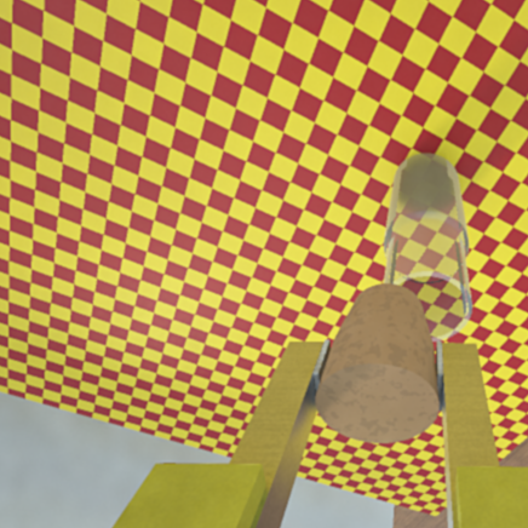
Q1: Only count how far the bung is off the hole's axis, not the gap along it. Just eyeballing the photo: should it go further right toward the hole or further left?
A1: It should go further right.

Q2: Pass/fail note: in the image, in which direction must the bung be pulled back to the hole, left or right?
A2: Right

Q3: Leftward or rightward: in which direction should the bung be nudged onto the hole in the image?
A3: Rightward

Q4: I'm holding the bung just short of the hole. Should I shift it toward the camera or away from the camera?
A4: I should shift it away from the camera.

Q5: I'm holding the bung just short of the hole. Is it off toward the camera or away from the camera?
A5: It's off toward the camera.

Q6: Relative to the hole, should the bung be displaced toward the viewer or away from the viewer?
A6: Away from the viewer
